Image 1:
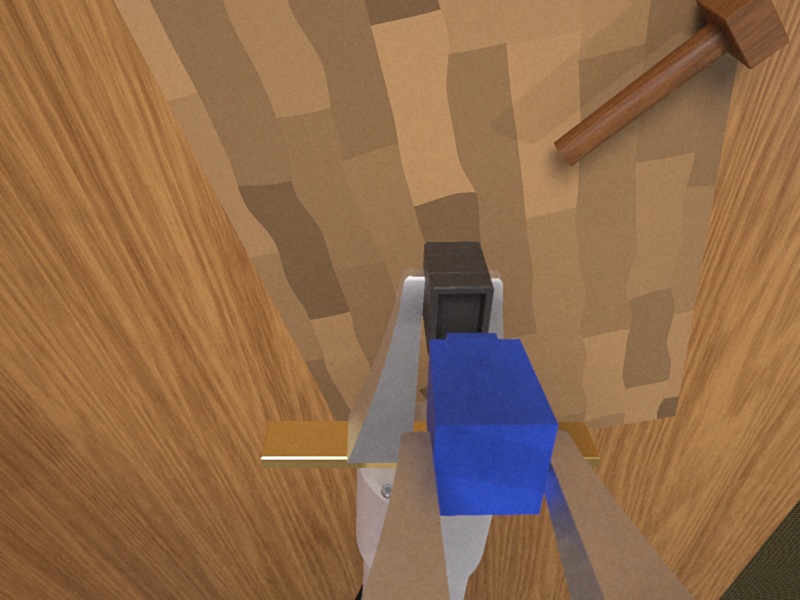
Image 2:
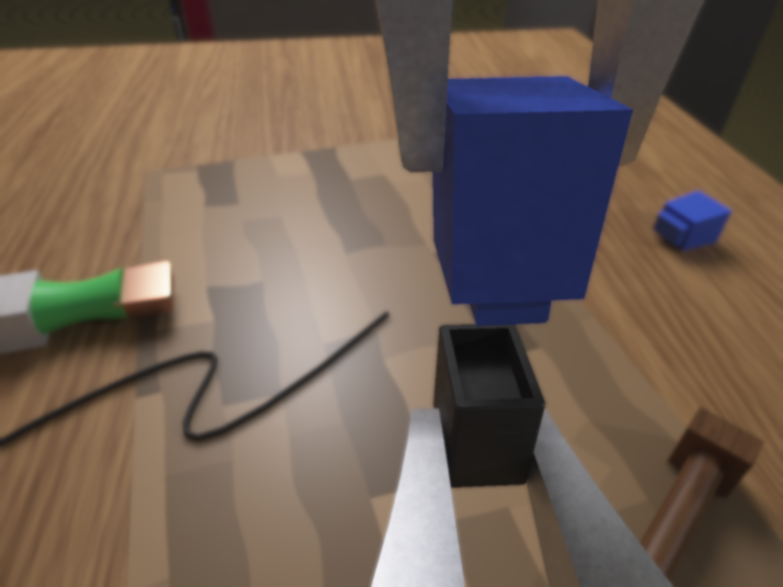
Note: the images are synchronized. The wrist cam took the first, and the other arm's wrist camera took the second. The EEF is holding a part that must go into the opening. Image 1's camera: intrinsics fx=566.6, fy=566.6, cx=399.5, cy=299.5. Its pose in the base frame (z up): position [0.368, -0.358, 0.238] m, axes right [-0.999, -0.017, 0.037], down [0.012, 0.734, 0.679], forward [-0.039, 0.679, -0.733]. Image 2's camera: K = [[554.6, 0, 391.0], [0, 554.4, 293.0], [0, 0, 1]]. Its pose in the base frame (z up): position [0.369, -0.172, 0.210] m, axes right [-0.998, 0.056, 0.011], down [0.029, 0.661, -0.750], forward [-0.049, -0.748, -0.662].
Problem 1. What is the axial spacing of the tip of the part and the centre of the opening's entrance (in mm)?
16.1
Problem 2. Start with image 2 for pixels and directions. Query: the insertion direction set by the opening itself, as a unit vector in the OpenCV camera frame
[-0.01, 0.82, 0.58]
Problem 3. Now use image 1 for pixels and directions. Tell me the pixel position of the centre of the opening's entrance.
[459, 323]
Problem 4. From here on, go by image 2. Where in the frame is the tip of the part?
[498, 296]
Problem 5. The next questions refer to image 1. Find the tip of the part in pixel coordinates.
[467, 363]
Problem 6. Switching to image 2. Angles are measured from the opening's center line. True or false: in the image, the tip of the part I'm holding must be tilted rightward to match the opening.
False
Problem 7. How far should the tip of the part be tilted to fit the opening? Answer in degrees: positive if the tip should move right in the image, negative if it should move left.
-3°
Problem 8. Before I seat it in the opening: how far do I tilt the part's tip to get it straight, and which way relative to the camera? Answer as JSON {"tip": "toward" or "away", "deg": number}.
{"tip": "away", "deg": 4}
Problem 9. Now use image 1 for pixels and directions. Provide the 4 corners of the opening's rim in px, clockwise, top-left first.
[438, 294], [486, 293], [479, 351], [434, 351]
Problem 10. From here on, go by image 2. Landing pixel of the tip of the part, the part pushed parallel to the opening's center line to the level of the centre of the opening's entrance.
[488, 361]
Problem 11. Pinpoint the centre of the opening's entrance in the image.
[488, 361]
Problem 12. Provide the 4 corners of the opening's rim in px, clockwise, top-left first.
[448, 329], [508, 327], [534, 397], [464, 400]
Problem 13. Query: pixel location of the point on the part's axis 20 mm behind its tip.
[508, 192]
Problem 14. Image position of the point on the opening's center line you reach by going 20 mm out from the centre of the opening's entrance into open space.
[500, 278]
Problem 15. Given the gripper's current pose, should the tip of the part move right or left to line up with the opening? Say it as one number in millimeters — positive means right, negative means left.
0.0
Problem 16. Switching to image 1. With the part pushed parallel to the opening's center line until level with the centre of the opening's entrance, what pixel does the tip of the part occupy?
[459, 323]
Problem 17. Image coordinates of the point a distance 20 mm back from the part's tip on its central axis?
[479, 418]
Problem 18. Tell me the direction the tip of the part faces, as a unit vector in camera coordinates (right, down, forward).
[-0.03, -0.53, 0.85]
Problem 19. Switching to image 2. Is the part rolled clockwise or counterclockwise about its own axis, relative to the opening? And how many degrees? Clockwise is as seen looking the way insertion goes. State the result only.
0°
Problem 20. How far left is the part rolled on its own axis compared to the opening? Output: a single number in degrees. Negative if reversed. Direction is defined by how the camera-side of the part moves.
0
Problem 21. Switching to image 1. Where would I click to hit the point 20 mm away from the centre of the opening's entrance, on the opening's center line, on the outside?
[470, 373]
